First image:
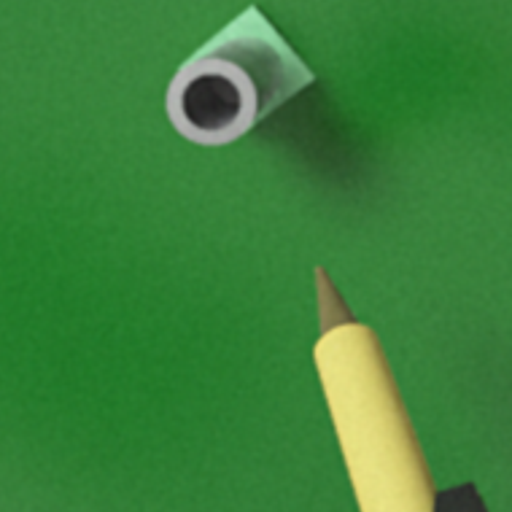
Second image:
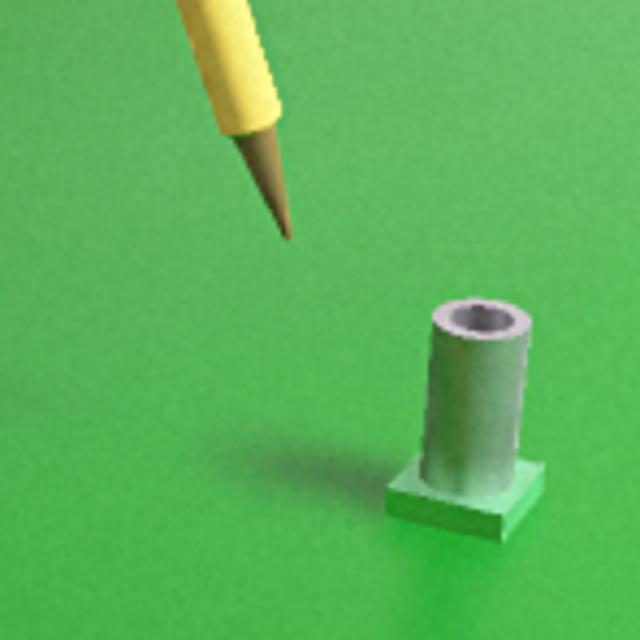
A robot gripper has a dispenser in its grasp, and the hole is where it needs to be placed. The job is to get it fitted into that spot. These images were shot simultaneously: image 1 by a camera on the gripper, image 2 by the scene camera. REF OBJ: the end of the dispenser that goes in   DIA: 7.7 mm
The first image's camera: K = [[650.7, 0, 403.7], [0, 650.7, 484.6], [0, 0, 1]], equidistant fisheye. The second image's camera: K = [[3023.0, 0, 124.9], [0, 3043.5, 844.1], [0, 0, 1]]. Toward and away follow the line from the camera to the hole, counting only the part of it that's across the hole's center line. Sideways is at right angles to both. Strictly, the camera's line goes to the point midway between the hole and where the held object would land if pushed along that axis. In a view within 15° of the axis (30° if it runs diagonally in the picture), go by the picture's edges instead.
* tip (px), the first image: (319, 269)
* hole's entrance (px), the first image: (211, 102)
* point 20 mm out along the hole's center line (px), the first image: (176, 134)
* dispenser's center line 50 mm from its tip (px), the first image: (396, 491)
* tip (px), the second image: (289, 238)
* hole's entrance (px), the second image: (481, 318)
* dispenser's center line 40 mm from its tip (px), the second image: (215, 15)
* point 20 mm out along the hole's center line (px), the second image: (492, 203)
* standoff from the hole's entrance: 5.2 mm
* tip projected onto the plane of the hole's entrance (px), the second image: (287, 267)
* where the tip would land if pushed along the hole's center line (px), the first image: (322, 256)
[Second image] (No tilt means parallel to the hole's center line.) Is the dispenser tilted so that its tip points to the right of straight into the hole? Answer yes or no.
yes
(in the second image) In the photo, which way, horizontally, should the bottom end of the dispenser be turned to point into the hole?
Left
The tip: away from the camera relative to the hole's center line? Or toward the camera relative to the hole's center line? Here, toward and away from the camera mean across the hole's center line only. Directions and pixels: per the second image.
away
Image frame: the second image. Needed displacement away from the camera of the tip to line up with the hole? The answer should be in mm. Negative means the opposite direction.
-16.2
